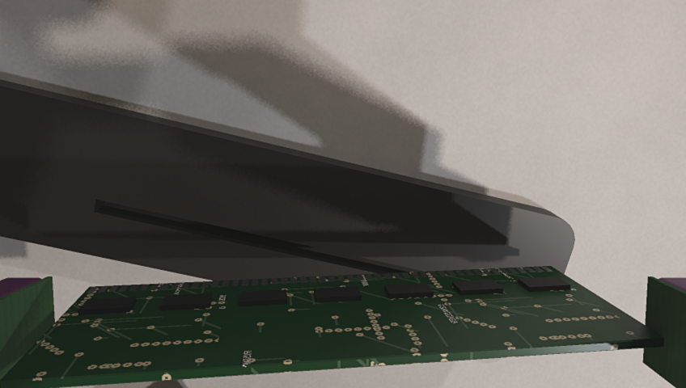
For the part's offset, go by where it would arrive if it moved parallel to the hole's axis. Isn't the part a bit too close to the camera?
No

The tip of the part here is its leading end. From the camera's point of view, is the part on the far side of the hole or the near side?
The far side

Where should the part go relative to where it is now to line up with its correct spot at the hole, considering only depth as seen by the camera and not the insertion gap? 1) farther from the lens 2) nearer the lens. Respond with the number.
2

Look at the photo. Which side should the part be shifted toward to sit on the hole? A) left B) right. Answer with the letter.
A

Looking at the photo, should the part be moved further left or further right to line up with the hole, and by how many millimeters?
Further left, 4.9 mm

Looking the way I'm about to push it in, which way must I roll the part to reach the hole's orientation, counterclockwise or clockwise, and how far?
Clockwise, 13.9°.

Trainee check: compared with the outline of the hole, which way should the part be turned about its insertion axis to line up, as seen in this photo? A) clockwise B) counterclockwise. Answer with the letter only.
A

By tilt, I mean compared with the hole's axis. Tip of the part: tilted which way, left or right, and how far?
4.6° to the left

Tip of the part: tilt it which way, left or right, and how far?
4.6° to the right

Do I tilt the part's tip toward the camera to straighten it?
Yes.
